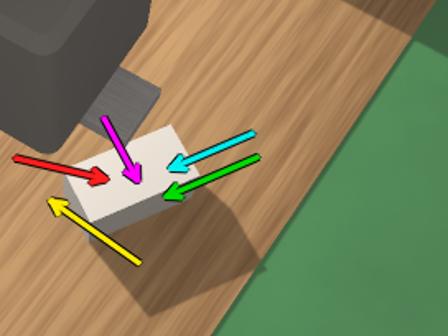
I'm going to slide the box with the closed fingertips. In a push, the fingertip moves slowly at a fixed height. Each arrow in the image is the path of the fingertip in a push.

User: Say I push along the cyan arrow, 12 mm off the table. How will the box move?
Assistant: It slides along with almost no turn.
